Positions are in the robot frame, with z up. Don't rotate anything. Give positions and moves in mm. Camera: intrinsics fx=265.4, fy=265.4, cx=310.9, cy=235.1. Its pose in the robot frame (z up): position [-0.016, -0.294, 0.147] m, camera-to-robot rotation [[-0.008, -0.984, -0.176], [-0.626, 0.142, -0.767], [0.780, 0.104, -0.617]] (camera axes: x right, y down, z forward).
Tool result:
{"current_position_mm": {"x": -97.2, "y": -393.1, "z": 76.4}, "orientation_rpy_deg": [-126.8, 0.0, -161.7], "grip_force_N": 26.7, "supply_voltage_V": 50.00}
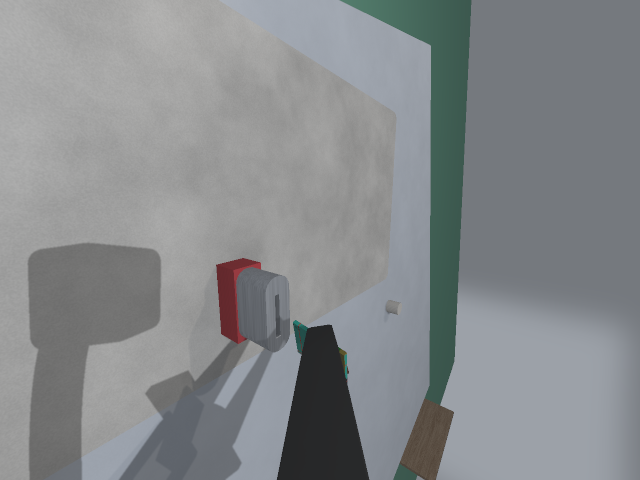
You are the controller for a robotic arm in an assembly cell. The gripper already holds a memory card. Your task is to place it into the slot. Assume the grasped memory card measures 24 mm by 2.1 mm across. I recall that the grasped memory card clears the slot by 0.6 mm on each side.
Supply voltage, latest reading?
50.00 V
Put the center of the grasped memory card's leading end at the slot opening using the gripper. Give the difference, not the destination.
{"x": 7.2, "y": -0.4, "z": -14.1}
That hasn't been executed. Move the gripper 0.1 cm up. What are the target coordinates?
{"x": -97.2, "y": -393.1, "z": 77.4}
